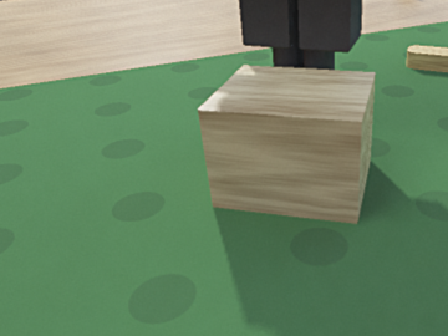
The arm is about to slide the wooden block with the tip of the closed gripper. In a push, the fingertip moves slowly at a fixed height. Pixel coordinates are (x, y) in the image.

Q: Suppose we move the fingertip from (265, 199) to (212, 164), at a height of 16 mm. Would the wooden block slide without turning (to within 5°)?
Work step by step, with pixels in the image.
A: In the image, it goes mostly left.
The center of mass is at (295, 138). Projected to the push's height, it's at (296, 150).
The push's line passes below the center of mass.
Pushing left, below the center of mass, turns it clockwise.
Answer: No
